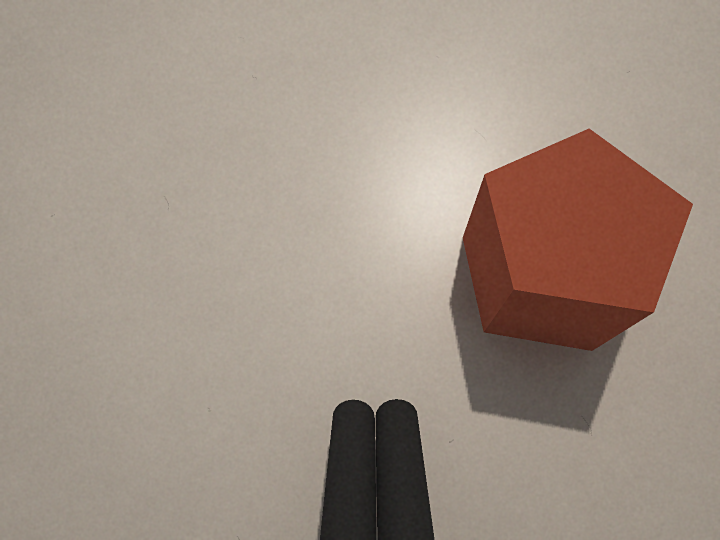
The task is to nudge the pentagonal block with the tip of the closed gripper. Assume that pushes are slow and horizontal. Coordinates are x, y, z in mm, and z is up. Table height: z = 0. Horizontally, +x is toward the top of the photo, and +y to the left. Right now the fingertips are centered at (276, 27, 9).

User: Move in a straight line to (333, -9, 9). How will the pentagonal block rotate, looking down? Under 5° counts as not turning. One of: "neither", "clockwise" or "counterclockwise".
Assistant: clockwise
